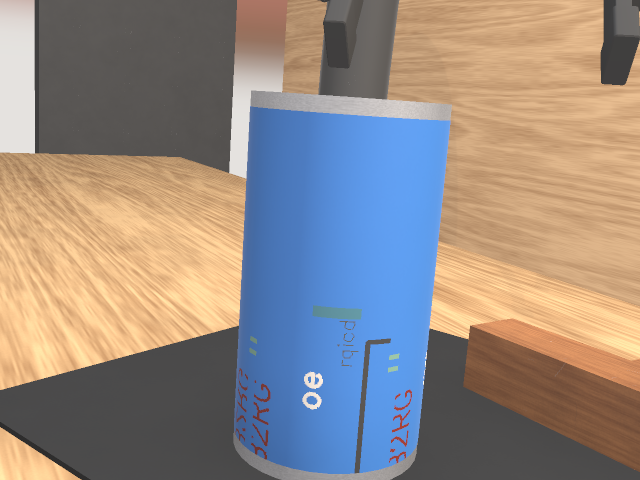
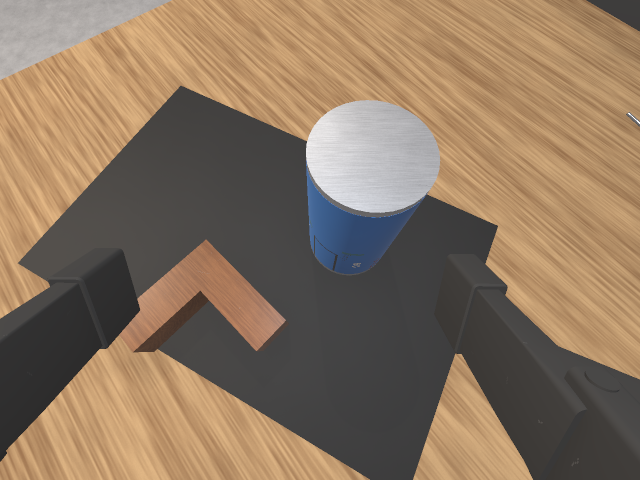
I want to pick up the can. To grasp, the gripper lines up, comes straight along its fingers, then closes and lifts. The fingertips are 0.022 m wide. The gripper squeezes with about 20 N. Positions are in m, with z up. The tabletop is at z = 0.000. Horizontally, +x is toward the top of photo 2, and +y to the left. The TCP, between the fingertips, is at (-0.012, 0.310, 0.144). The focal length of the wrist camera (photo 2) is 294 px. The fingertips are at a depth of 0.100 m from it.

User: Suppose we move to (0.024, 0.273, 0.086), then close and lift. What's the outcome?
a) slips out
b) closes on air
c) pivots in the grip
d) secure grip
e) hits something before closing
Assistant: a

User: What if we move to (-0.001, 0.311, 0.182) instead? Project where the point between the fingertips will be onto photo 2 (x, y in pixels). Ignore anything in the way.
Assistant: (269, 201)

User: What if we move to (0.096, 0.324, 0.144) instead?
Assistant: (265, 53)

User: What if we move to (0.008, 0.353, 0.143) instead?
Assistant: (172, 226)

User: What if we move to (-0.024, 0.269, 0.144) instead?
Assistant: (411, 317)
